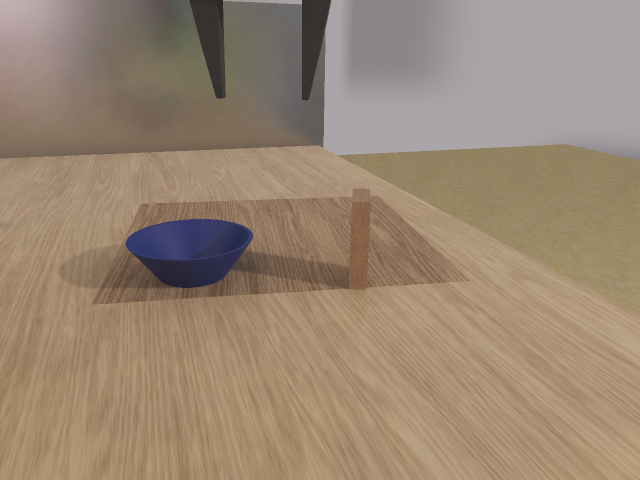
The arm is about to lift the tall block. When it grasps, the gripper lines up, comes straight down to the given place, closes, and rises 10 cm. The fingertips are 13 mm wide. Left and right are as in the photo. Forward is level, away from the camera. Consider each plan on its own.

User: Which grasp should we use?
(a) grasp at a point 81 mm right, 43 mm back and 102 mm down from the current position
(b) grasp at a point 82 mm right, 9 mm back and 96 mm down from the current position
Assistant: (b)

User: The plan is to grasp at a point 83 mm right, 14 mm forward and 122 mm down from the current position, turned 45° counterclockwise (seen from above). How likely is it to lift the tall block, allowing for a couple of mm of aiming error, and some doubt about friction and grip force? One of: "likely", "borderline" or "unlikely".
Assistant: unlikely

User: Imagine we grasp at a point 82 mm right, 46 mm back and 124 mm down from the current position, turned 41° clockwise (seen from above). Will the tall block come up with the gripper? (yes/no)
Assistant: no

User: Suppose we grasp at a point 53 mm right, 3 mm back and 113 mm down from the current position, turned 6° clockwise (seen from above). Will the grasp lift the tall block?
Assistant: No.

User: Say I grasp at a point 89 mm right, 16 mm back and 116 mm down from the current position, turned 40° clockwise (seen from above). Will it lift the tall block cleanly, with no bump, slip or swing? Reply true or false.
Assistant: true

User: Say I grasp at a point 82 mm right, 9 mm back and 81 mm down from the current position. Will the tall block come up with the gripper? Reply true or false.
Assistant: true

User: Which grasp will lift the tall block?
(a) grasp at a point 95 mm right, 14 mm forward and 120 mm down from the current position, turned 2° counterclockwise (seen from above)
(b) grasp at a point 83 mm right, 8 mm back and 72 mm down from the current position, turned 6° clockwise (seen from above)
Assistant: (a)

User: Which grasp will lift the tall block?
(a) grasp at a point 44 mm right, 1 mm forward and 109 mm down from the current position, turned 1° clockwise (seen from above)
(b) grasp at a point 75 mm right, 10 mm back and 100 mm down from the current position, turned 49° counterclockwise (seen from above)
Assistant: (b)

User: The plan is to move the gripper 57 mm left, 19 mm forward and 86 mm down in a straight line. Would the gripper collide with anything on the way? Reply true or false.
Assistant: false
